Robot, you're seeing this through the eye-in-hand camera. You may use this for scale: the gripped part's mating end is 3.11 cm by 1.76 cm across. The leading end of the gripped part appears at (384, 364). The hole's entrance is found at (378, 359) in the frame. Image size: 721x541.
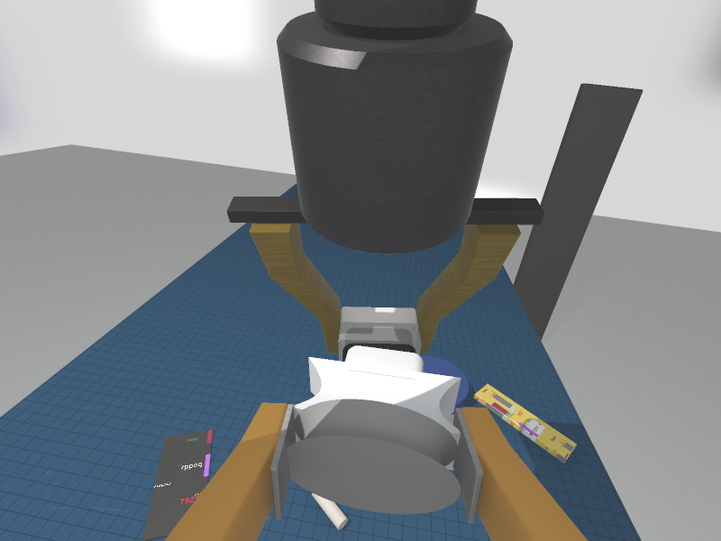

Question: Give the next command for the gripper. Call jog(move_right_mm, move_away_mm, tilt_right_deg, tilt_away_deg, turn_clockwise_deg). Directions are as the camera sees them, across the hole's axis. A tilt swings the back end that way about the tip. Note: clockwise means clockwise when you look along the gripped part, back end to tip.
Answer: jog(-2.5, 17.7, 8, 5, 0)
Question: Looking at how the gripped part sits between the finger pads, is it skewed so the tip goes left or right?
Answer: right
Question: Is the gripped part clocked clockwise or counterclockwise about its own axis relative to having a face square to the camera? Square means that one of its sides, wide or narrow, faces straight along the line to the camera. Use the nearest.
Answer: counterclockwise
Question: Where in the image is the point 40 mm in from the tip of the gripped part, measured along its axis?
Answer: (371, 452)
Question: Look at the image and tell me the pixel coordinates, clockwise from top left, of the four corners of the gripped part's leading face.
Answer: (349, 344), (422, 353), (418, 383), (349, 373)
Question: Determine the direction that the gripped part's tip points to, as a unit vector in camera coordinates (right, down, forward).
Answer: [0.16, -0.50, 0.85]
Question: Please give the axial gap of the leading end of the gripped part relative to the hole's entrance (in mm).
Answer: 18.4 mm
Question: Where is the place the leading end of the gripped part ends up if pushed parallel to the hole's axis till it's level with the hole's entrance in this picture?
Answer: (382, 332)
